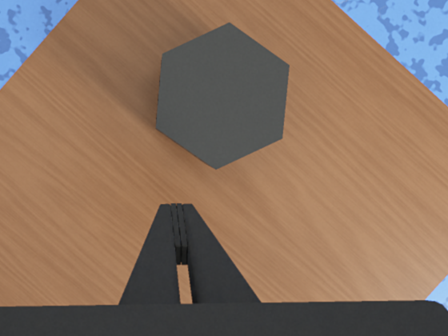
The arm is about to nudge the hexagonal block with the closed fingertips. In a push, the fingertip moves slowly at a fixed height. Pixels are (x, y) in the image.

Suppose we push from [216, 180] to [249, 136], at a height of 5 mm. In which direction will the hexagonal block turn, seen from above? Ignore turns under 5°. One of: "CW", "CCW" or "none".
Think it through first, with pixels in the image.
In the image, it goes mostly up.
The center of mass is at [216, 99].
The push's line passes right of the center of mass.
Pushing up, right of the center of mass, turns it counterclockwise.
Answer: CCW
